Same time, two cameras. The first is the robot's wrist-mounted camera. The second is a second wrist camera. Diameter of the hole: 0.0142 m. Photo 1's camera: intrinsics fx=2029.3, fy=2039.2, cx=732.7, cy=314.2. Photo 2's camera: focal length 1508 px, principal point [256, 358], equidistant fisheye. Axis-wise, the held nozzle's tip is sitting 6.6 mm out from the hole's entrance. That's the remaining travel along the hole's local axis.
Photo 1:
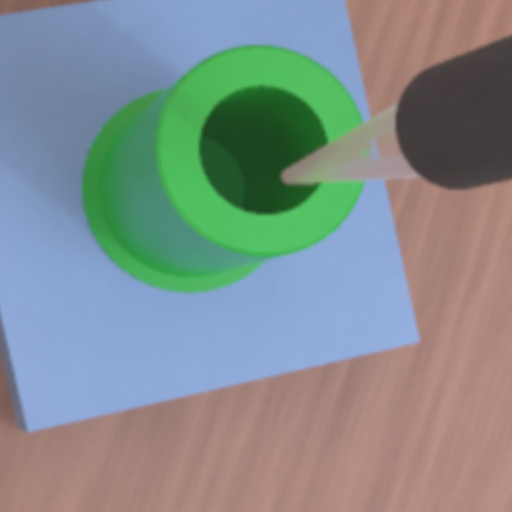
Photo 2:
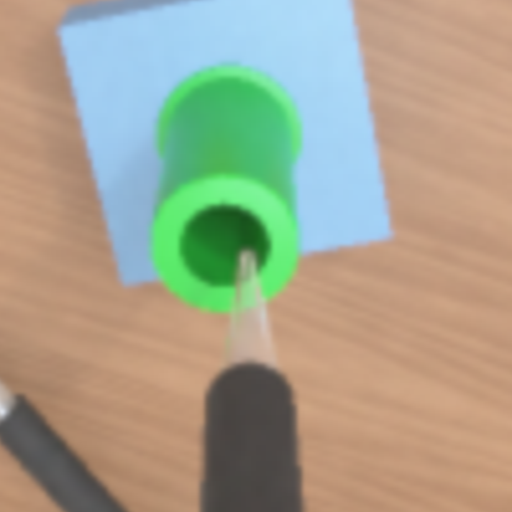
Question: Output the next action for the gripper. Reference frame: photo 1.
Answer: Tilt the held nozzle's tail end 4° left, pivoting on its leading end. Shift the held nozzle 3.4 mm up in the image. Then slide it straight in.
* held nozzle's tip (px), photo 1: [289, 176]
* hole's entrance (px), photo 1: [264, 150]
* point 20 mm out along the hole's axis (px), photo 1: [303, 129]
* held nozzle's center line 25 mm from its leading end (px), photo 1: [360, 155]
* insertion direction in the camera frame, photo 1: [-0.40, 0.03, 0.91]
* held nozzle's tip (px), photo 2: [247, 255]
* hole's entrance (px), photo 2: [224, 245]
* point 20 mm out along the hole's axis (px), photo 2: [222, 301]
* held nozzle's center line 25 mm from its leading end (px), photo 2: [248, 318]
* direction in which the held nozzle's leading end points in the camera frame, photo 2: [-0.01, -0.40, 0.92]
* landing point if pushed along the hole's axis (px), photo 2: [247, 238]
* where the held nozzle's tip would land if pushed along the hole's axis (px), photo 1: [277, 181]
